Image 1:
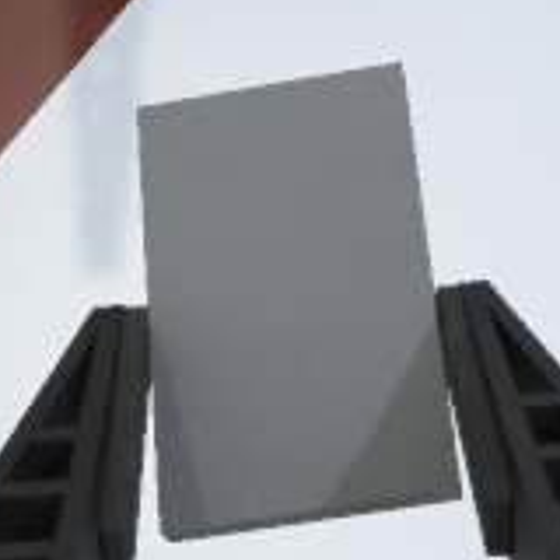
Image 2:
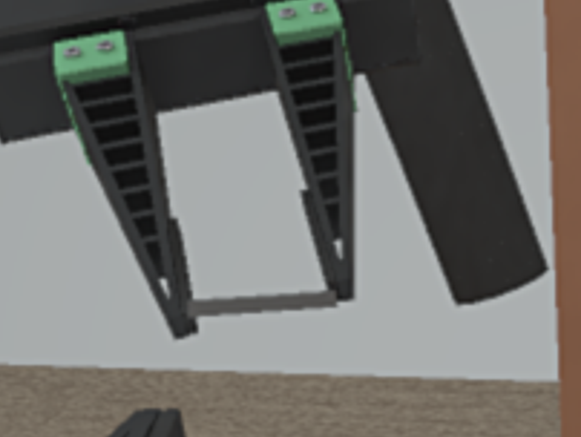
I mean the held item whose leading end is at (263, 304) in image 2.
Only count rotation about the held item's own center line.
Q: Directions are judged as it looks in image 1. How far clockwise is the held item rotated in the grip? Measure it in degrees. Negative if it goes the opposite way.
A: -9
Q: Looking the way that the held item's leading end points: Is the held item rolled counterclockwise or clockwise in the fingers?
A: Counterclockwise
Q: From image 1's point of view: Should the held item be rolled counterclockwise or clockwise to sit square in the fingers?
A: Clockwise
